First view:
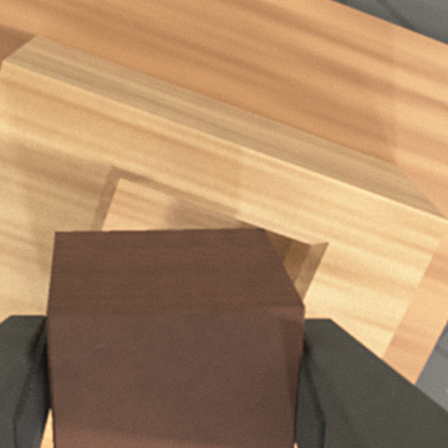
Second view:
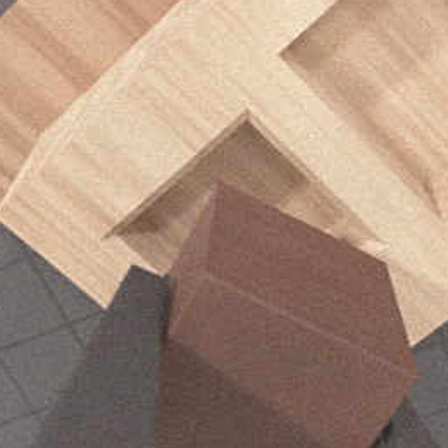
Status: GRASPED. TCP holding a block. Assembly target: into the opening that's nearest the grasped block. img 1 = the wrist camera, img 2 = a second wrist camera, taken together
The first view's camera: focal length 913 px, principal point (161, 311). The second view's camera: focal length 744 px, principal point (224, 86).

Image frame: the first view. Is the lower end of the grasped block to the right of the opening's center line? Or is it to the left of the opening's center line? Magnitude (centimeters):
0.4 cm left

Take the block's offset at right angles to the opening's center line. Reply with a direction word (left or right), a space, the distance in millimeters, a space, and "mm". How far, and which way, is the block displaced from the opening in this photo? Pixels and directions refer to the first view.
left 4 mm

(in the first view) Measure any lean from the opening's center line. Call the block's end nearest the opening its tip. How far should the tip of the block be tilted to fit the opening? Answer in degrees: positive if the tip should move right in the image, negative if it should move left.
+5°

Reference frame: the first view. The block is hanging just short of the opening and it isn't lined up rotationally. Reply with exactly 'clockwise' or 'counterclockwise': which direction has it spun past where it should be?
counterclockwise

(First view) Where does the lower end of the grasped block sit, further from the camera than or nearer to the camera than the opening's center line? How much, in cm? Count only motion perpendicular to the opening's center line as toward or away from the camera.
0.2 cm nearer

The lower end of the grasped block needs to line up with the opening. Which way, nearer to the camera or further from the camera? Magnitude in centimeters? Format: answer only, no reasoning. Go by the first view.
0.2 cm further

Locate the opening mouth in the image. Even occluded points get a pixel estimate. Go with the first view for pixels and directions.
(182, 305)

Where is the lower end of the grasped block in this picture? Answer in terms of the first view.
(159, 323)

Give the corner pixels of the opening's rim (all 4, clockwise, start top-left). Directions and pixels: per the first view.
(119, 181), (313, 248), (238, 418), (57, 359)

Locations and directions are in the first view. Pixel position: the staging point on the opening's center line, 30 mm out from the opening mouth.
(183, 389)

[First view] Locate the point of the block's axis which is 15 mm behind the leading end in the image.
(166, 368)

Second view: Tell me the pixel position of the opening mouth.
(243, 243)

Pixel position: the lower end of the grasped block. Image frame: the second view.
(259, 293)

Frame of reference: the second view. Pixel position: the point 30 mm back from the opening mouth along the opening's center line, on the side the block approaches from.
(248, 353)

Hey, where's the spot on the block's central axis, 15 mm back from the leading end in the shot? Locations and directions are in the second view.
(257, 347)

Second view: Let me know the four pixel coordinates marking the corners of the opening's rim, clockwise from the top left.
(114, 240), (247, 123), (372, 245), (240, 349)

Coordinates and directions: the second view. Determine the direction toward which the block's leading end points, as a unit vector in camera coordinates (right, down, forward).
[0.06, -0.27, 0.96]

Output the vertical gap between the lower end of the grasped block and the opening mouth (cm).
1.1

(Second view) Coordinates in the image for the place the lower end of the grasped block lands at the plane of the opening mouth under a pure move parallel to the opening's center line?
(256, 257)

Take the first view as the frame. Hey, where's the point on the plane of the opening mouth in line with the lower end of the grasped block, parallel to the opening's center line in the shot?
(160, 296)
